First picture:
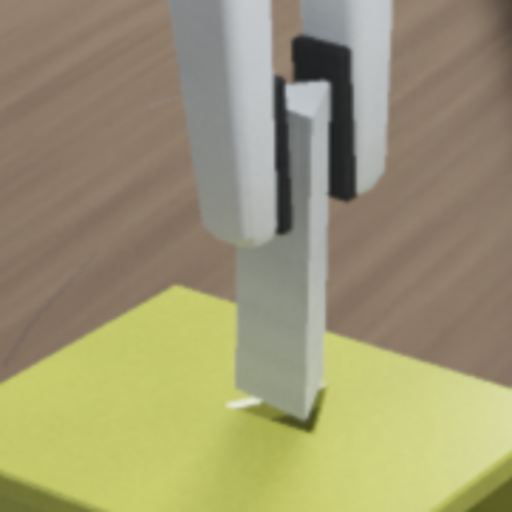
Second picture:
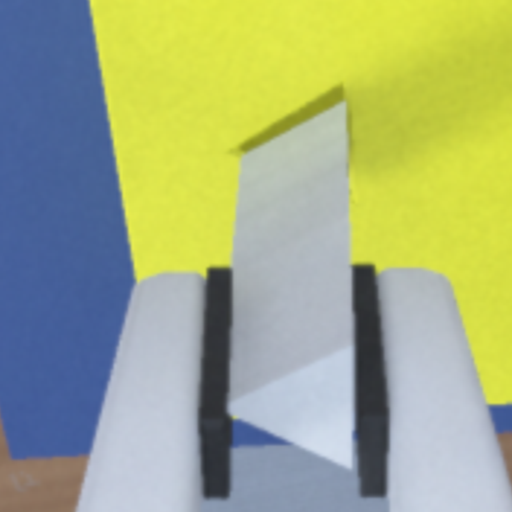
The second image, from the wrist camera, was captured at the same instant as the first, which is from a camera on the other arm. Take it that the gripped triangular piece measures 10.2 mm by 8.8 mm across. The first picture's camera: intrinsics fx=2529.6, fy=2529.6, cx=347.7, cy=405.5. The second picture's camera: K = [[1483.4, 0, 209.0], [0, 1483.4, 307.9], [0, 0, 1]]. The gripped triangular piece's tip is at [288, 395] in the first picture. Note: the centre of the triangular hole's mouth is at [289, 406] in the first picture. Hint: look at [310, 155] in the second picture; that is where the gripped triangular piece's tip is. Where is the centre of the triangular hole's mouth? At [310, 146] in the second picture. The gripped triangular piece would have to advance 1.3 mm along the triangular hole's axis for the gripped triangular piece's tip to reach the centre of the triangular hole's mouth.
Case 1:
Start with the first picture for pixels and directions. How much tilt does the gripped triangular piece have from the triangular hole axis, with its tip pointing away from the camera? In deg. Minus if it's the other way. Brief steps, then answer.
Tip at [288, 395]
30 mm back along its center line: [292, 140]
If it were straight, that would be at [273, 138]
The difference has a component of 2.8 px towards the camera
At about 3.73 px/mm, that's 2.8 / 3.73 = 0.8 mm
Its back end leans asin(0.8 / 30) = 2° that way, so its tip points away from the camera
So: 2
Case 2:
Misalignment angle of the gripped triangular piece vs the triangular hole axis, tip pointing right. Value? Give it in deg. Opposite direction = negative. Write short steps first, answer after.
Tip at [288, 395]
30 mm back along its center line: [292, 140]
If it were straight, that would be at [273, 138]
The difference has a component of 18.8 px right
At about 9.74 px/mm, that's 18.8 / 9.74 = 1.9 mm
Its back end leans asin(1.9 / 30) = 4° that way, so its tip points left
So: -4
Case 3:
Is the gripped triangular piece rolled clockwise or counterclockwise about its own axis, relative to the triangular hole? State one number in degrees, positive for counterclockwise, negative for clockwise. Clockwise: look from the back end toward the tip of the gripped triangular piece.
-3
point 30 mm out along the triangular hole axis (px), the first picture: [275, 150]
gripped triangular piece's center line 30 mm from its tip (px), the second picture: [308, 364]
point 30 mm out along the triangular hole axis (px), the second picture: [318, 372]
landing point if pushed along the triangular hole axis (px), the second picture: [310, 147]
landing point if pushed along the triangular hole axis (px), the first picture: [288, 405]
